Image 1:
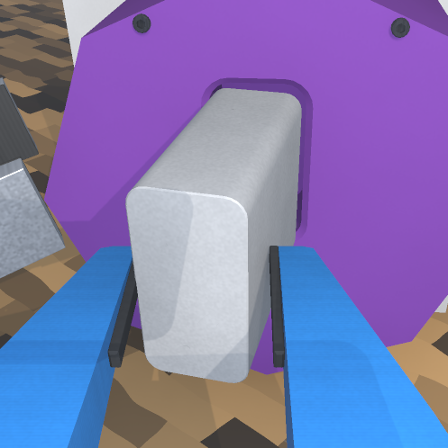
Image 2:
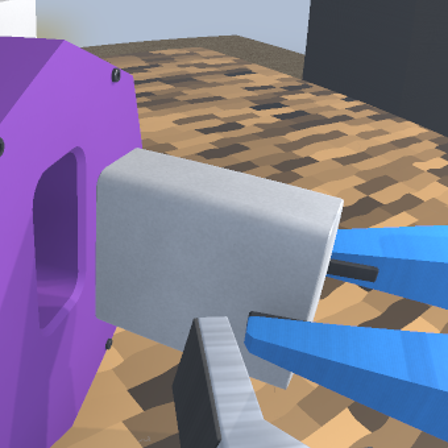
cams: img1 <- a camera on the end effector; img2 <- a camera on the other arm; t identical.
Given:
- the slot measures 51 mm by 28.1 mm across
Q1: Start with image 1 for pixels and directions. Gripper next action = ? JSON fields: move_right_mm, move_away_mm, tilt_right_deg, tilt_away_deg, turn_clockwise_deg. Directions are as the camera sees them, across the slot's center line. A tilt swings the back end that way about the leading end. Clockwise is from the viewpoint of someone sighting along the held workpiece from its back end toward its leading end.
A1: {"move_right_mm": 0.0, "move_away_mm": 6.7, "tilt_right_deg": 8, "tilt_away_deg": -1, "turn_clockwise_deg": -1}
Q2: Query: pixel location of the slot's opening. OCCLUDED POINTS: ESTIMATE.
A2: [256, 168]
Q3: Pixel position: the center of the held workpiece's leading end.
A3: [255, 173]
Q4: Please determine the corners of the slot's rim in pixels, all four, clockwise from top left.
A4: [206, 84], [306, 86], [300, 241], [214, 237]
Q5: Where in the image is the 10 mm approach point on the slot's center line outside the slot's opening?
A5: [253, 183]
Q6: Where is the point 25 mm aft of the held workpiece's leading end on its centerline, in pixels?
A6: [231, 218]
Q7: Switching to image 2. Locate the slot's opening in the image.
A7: [63, 244]
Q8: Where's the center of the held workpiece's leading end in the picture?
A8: [117, 235]
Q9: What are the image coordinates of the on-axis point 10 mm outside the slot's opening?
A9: [94, 252]
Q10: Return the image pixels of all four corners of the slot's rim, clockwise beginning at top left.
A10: [35, 185], [83, 147], [83, 288], [43, 339]
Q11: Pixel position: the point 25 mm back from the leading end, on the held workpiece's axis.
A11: [201, 262]
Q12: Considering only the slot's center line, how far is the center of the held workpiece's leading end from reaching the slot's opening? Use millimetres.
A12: 16.6 mm
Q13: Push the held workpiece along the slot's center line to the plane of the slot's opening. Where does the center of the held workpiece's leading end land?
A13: [64, 223]
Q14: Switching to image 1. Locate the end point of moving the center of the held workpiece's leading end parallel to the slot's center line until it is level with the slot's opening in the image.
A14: [261, 148]
